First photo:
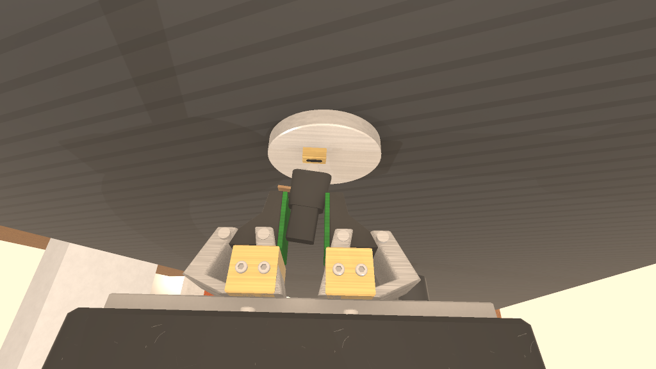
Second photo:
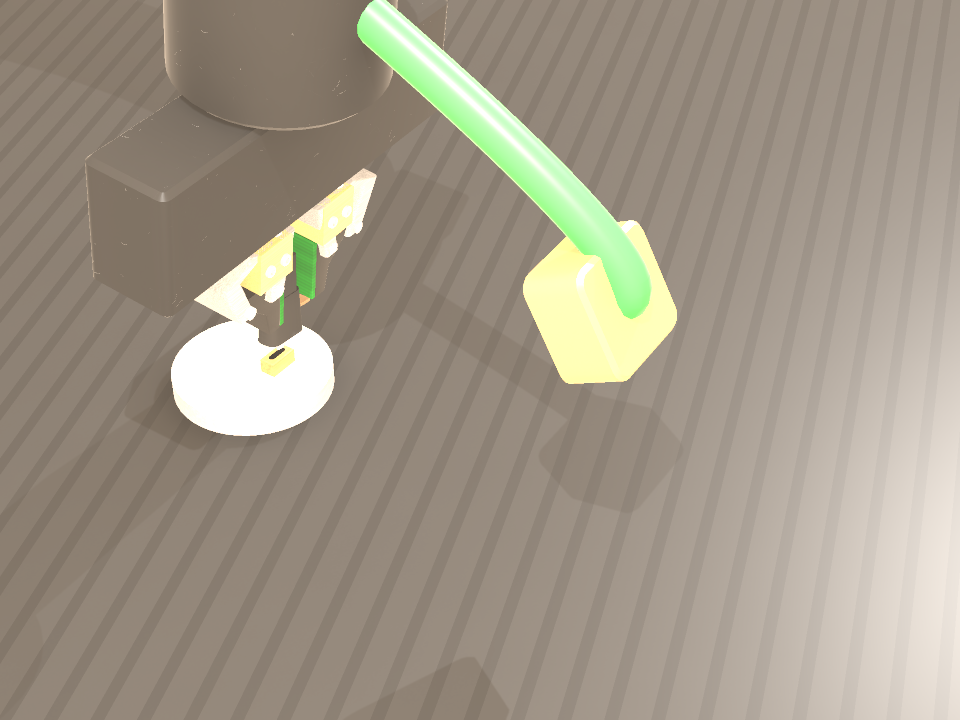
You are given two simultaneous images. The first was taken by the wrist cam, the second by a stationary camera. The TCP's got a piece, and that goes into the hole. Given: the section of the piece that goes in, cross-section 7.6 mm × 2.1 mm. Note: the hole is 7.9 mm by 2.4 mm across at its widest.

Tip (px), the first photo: (314, 164)
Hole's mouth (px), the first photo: (314, 160)
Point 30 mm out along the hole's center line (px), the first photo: (311, 218)
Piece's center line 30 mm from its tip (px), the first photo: (302, 224)
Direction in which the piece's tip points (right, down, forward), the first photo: [0.15, -0.89, 0.43]
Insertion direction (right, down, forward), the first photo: [0.03, -0.89, 0.45]
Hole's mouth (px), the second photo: (277, 353)
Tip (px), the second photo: (280, 347)
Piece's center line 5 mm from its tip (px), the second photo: (280, 336)
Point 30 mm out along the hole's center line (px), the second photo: (270, 286)
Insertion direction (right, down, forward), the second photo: [0.01, 0.78, 0.62]
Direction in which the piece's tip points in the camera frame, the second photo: [-0.05, 0.85, 0.53]
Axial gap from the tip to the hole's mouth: 3.5 mm
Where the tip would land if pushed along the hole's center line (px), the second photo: (281, 355)
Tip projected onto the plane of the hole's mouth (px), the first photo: (314, 158)

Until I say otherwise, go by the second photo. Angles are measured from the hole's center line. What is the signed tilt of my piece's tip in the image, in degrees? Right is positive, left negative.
-4.3°

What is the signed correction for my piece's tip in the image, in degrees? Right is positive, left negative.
4.3°

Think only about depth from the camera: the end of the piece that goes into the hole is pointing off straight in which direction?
Toward the camera

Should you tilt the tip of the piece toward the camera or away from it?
away

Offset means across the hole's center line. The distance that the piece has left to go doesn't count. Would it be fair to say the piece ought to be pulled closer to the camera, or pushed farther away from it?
pushed

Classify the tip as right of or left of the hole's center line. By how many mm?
Right, 1.5 mm

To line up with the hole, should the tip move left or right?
Left
